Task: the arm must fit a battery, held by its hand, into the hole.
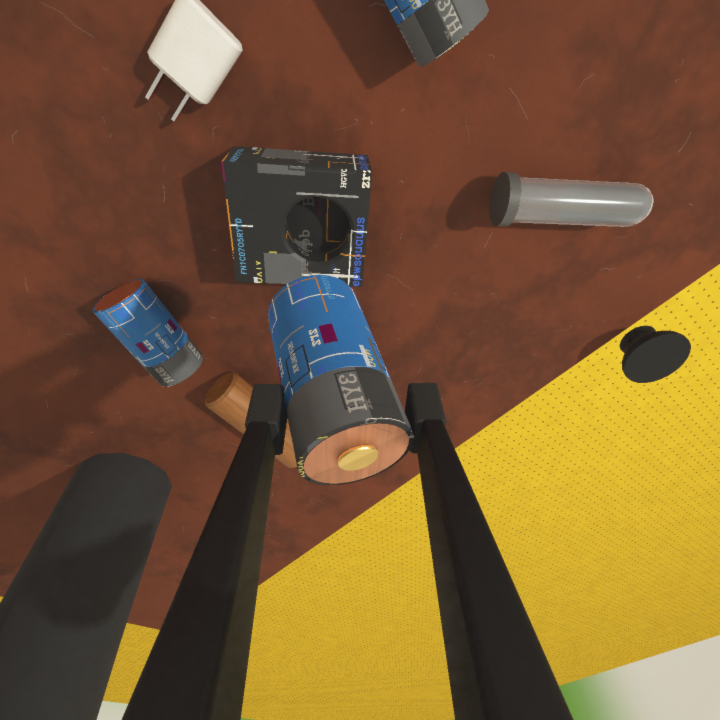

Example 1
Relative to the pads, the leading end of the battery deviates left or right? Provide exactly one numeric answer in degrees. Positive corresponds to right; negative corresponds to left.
-14
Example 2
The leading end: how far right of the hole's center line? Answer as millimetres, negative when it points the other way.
0.2
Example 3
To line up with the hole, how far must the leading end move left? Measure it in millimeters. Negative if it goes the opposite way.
0.2
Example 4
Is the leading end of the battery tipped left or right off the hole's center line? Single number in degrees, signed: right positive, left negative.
-14
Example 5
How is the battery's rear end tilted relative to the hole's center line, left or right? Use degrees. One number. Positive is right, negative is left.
14
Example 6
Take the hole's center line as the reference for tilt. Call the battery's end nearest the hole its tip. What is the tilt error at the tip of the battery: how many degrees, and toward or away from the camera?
8° toward the camera
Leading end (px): (313, 311)
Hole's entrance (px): (317, 232)
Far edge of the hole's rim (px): (315, 263)
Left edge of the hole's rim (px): (284, 229)
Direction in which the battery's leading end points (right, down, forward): [-0.27, -0.72, 0.64]
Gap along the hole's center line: 75.6 mm
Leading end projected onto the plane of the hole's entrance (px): (318, 232)
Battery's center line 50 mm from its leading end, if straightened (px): (307, 408)
